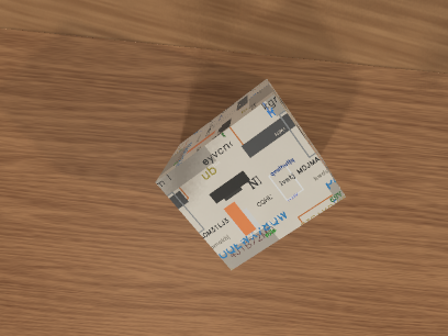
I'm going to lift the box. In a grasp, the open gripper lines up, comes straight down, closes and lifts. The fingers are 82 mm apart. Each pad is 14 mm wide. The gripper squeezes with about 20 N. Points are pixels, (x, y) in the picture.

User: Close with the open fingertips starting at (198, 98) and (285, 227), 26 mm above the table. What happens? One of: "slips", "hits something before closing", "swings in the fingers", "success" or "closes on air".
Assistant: success
